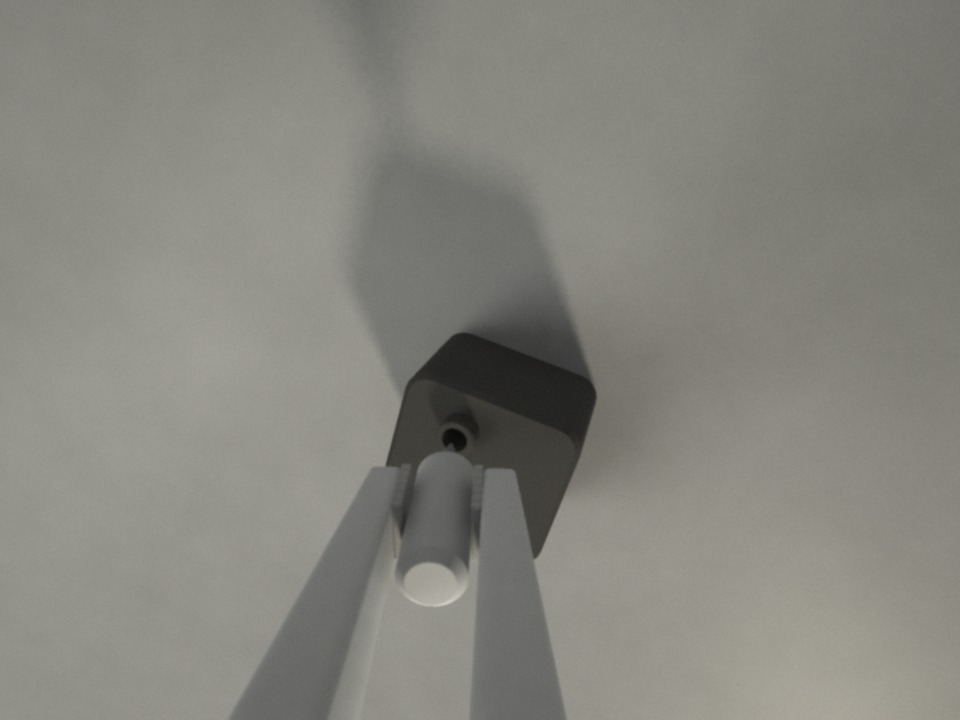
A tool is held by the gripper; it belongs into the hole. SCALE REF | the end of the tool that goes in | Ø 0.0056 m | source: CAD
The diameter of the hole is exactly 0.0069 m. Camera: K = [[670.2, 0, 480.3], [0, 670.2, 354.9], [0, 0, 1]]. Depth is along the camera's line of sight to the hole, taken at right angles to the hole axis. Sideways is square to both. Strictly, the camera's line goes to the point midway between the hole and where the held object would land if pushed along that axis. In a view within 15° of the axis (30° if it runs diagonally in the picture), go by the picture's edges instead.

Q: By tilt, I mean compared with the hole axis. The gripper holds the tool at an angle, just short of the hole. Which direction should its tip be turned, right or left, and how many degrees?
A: Right, 12 degrees

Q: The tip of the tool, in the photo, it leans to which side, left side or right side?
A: left
